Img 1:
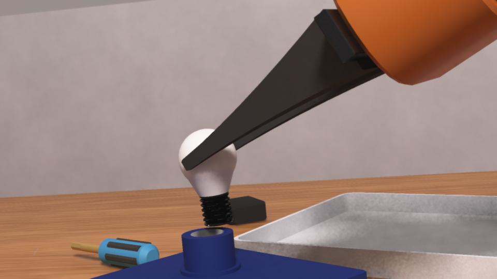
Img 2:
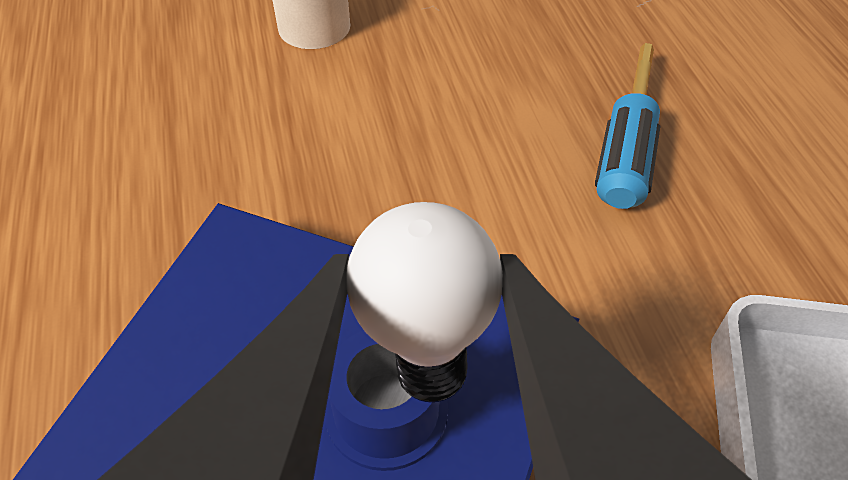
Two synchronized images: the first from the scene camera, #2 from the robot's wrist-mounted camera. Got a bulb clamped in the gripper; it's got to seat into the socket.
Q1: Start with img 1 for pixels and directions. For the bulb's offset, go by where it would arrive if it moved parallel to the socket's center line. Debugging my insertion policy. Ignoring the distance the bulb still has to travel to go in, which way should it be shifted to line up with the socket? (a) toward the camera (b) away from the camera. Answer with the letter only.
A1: a
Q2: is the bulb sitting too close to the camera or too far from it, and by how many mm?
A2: too far from the camera, 8.3 mm
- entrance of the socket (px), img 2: (383, 375)
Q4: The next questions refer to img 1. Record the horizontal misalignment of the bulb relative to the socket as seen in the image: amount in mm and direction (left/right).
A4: 5.6 mm right
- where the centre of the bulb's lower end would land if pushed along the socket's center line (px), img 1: (219, 227)
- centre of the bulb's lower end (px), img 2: (432, 373)
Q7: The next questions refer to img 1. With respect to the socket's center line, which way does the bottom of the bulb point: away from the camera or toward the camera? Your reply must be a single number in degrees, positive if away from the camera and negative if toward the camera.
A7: 1
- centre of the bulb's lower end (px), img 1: (218, 222)
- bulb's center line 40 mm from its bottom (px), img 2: (421, 241)
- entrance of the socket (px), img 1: (207, 232)
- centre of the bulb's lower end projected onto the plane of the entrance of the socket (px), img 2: (432, 378)
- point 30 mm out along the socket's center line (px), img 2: (375, 292)
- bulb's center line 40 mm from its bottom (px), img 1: (204, 136)
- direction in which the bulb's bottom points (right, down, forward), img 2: [0.05, 0.65, 0.76]
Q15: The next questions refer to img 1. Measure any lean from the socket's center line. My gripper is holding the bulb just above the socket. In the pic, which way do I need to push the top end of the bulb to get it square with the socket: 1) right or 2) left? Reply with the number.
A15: 1
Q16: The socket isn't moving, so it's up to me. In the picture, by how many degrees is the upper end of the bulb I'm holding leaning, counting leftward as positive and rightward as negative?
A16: 4°
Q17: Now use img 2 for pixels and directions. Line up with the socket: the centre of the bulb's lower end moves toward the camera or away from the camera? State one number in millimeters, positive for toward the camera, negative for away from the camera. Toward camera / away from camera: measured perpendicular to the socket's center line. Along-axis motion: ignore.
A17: -1.2
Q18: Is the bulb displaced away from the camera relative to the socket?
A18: No
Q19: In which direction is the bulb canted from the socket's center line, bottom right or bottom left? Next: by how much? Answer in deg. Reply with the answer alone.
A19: right, 3°
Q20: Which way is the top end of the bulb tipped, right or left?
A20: It's tipped left.
